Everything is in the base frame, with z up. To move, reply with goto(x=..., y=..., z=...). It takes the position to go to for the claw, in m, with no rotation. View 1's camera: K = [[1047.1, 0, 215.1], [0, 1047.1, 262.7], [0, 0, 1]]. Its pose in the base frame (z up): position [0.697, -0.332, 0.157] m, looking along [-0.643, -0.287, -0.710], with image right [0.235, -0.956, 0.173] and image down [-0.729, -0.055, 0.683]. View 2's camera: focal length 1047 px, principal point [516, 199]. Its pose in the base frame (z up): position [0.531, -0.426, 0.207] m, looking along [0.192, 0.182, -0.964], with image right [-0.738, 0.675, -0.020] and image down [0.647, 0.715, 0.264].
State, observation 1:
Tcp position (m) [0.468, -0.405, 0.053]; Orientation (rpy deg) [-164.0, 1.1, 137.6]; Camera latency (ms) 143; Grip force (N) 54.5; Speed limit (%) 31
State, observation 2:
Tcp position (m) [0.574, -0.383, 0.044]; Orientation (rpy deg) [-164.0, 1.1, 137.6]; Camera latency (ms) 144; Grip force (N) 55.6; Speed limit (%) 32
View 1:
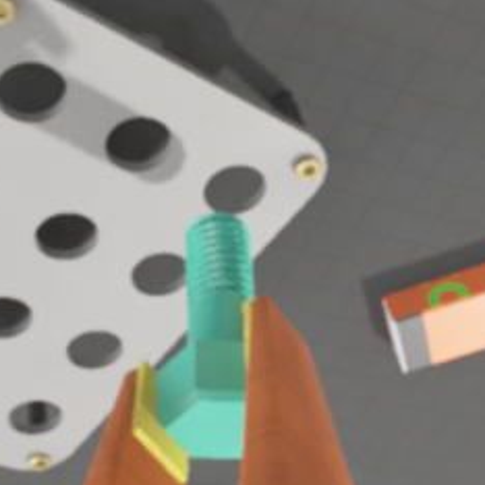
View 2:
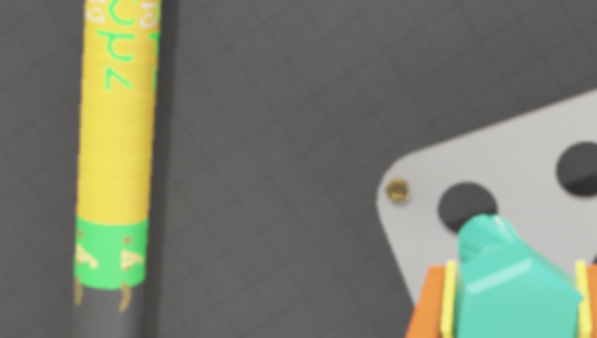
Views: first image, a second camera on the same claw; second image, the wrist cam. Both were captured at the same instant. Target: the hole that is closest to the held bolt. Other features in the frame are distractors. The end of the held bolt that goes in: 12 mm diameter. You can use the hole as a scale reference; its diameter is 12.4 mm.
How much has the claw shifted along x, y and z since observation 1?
[0.106, 0.022, -0.009]
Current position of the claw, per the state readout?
[0.574, -0.383, 0.044]
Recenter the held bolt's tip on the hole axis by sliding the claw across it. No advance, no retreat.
goto(x=0.575, y=-0.388, z=0.044)
